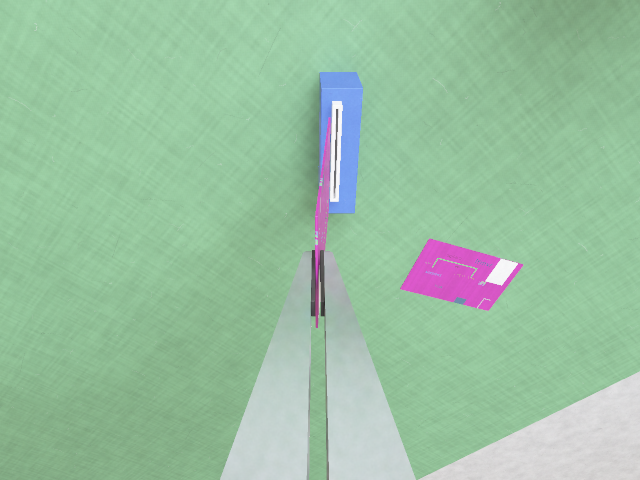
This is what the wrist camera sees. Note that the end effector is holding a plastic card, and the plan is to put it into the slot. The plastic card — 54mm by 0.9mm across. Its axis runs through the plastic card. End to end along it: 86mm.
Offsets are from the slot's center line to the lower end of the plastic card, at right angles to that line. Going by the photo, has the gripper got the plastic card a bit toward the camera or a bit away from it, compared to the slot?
A bit toward the camera, 3.5 mm.
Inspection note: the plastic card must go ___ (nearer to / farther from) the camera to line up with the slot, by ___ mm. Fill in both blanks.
Farther from, 3.5 mm
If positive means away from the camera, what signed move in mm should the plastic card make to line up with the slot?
+3.5 mm
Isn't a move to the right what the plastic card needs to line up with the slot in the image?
Yes
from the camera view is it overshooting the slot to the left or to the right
to the left
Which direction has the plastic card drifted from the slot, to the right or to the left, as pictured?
It has drifted to the left.
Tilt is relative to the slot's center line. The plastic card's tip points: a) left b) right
b
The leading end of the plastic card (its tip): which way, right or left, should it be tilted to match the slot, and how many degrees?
Left, 6°
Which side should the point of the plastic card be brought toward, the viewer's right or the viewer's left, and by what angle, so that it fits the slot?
The viewer's left, 6°
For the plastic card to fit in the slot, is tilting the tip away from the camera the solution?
Yes
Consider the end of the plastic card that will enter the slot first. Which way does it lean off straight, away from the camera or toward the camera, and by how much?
Toward the camera, 2°
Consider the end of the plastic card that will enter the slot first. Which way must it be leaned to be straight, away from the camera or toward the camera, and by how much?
Away from the camera, 2°
